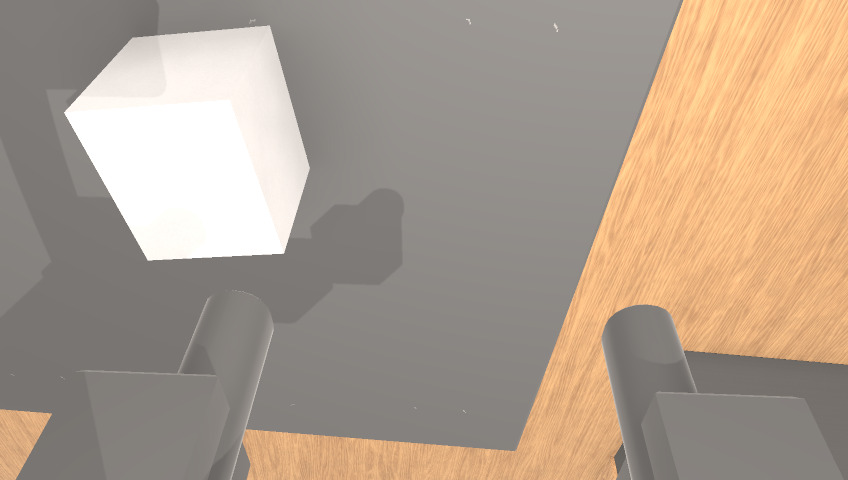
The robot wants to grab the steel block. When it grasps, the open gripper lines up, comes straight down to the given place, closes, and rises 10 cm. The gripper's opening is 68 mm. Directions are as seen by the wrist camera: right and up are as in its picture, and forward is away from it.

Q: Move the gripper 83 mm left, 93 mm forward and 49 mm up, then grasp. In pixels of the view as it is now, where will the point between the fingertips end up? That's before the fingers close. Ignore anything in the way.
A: (197, 149)

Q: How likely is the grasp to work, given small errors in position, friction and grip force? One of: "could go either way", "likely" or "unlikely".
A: likely

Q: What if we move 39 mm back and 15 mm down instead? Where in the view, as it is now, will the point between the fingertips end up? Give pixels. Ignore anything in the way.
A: (442, 460)

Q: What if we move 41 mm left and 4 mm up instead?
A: (236, 305)

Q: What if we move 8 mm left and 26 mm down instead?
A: (400, 449)

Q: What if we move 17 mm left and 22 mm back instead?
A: (340, 339)
